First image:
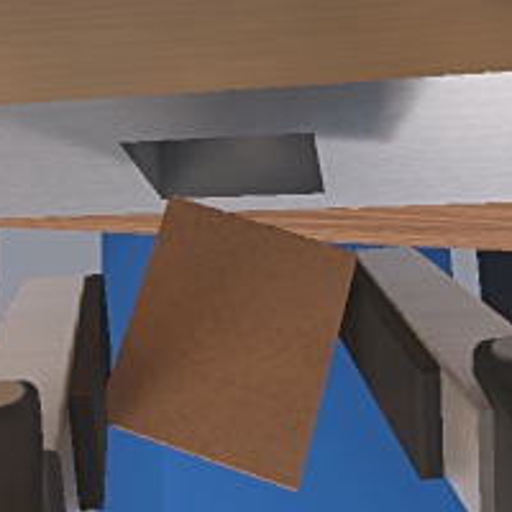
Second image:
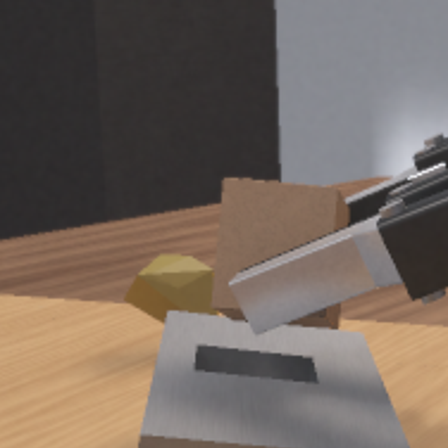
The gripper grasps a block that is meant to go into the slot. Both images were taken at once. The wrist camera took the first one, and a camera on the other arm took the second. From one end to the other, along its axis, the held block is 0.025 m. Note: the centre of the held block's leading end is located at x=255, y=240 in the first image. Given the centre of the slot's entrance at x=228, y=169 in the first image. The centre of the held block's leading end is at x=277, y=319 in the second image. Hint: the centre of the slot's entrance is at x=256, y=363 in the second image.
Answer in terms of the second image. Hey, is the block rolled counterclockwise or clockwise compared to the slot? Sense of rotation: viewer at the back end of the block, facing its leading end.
clockwise
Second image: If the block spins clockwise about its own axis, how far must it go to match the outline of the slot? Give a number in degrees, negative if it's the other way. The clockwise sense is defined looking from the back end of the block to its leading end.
-12
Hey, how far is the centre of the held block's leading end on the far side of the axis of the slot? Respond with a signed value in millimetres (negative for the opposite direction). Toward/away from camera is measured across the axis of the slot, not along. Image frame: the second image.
-3.7
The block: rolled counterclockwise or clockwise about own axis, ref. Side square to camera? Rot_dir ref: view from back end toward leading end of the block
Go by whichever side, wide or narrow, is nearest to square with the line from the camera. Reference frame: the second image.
clockwise
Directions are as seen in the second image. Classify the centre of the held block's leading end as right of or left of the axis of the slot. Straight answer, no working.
right
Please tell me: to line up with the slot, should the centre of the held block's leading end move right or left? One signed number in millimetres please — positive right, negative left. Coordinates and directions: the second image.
-3.0
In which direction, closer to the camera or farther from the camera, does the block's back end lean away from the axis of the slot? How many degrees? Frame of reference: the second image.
farther, 17°
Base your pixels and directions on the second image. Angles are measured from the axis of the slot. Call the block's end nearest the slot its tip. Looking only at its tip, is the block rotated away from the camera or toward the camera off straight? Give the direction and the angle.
Toward the camera, 17°
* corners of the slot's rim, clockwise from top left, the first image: x=118, y=142, x=313, y=132, x=325, y=193, x=161, y=199
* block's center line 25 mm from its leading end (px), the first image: x=195, y=446
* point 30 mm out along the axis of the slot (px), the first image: x=228, y=409
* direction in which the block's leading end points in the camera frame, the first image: [0.31, -0.90, 0.30]
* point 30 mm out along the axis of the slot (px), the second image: x=274, y=216
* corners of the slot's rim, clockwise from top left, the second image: x=196, y=344, x=312, y=357, x=318, y=383, x=193, y=370
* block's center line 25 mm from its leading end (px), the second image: x=289, y=195
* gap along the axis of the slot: 10.3 mm
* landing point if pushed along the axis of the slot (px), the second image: x=271, y=369
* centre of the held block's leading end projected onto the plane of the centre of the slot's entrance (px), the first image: x=254, y=161
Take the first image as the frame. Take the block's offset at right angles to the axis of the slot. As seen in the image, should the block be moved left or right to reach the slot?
Left
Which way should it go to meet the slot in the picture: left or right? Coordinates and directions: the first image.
Left
